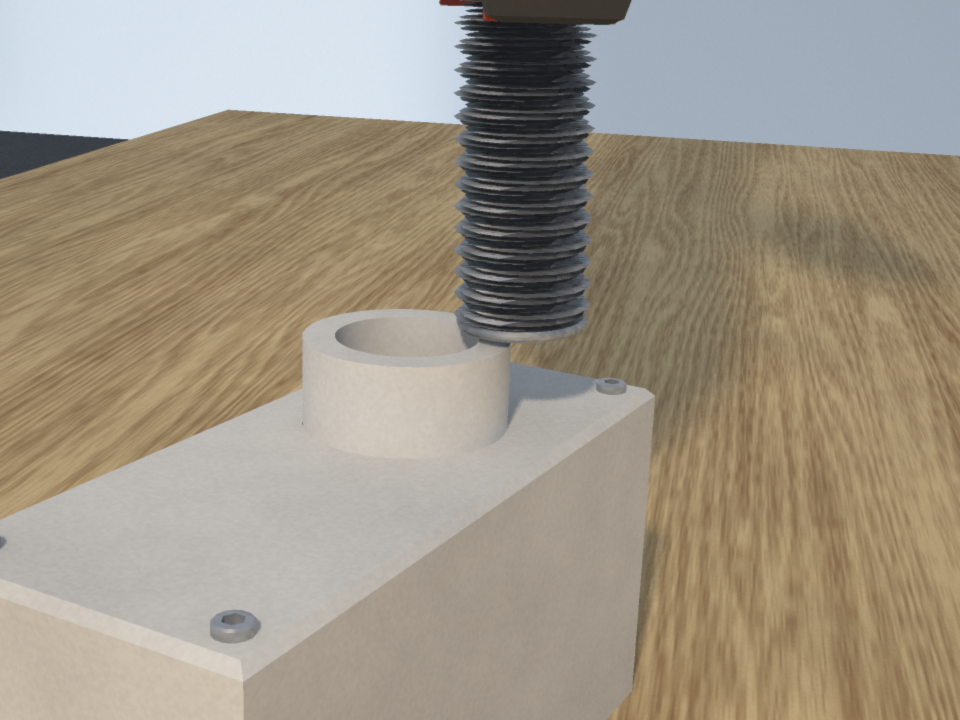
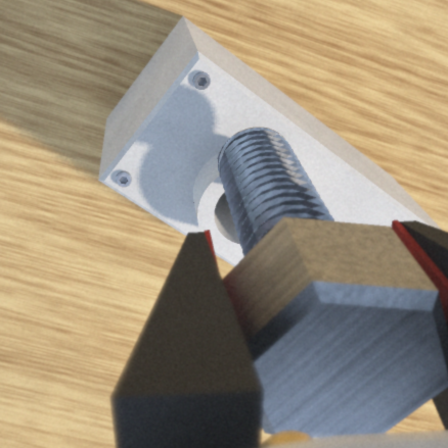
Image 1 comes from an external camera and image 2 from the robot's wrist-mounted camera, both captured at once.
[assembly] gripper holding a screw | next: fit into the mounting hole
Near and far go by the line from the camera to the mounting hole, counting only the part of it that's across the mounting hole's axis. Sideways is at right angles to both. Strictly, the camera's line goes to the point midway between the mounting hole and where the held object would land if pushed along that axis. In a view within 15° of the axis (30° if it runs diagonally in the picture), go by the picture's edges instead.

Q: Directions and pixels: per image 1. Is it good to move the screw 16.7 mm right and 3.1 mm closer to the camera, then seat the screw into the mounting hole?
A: No. That move goes the wrong way. Move the screw 16.7 mm left and 3.1 mm closer to the camera. Then guide it straight in.
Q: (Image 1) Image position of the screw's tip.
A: (521, 325)
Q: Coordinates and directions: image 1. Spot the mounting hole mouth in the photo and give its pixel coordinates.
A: (407, 336)
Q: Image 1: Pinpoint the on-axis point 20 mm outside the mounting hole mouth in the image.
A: (410, 199)
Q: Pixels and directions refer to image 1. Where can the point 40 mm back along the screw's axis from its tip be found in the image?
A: (525, 48)
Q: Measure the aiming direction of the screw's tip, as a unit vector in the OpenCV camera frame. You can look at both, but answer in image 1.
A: [0.00, 0.95, 0.30]
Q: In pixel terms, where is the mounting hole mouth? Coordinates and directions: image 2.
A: (251, 213)
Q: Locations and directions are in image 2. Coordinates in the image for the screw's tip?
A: (254, 159)
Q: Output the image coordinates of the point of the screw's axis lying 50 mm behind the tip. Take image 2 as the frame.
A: (304, 276)
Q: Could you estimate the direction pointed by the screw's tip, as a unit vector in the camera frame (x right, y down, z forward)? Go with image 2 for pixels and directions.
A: [-0.02, -0.47, 0.88]
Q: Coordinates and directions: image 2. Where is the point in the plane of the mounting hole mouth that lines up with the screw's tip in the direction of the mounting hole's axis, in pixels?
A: (253, 157)
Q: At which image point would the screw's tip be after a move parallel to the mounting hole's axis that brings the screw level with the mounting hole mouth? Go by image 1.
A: (521, 334)
